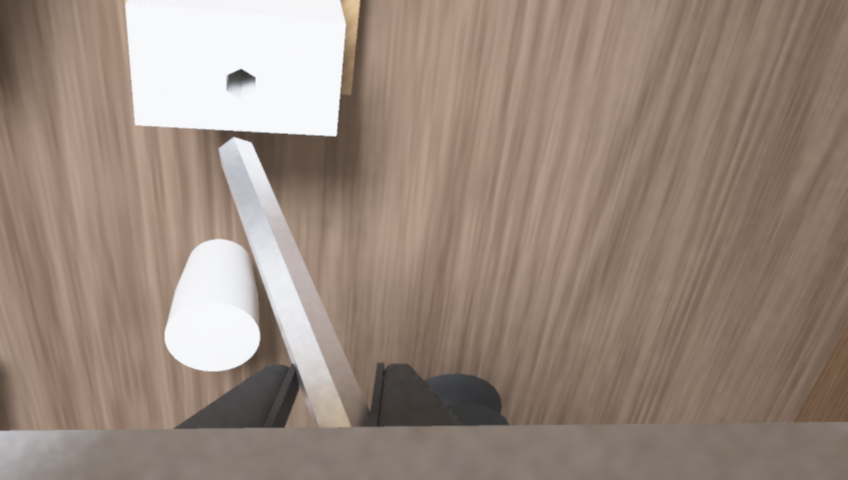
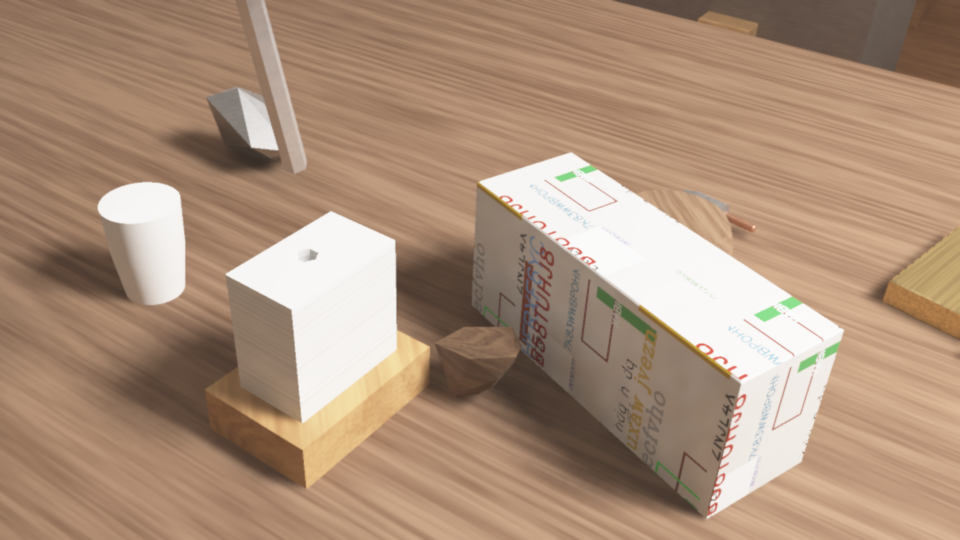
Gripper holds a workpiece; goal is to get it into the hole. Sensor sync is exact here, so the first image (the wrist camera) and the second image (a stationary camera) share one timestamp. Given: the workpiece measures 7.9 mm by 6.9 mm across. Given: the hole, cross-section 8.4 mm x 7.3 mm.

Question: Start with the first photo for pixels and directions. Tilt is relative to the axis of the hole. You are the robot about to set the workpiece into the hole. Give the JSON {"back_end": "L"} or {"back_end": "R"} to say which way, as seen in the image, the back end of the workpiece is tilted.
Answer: {"back_end": "R"}
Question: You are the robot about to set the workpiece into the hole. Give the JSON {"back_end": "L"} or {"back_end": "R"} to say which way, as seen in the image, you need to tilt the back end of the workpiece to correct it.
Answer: {"back_end": "L"}
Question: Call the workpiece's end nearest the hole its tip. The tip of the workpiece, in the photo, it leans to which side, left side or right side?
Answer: left
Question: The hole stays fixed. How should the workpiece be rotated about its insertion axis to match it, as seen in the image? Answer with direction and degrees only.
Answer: clockwise 8 degrees
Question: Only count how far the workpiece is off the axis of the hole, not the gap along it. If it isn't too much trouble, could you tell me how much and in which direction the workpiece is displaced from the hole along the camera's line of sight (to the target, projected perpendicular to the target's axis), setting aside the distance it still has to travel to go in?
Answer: 2 mm away from the camera
